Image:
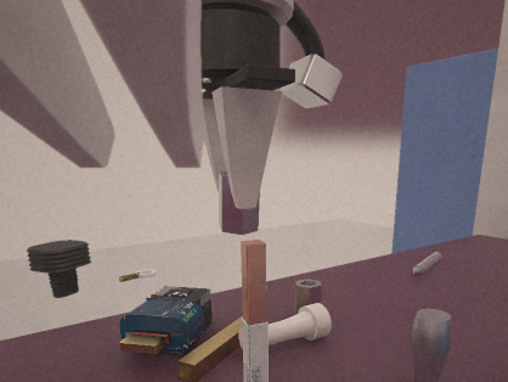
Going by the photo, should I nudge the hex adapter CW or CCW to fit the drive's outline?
Nudge it 24° CW.

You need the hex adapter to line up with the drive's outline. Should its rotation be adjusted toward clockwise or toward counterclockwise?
It should be adjusted toward clockwise.

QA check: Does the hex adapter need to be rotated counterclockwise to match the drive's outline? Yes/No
No

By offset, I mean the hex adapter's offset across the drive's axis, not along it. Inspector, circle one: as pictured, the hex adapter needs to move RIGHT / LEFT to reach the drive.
Right

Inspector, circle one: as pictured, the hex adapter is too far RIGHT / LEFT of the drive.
Left

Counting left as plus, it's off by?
9.1 mm

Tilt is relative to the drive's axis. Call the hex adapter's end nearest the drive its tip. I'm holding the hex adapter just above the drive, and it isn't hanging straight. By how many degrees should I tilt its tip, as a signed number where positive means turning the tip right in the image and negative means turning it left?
3°

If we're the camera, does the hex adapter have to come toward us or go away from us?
toward us

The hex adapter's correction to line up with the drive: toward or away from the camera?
Toward

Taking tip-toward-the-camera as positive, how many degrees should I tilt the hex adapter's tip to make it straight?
9 degrees
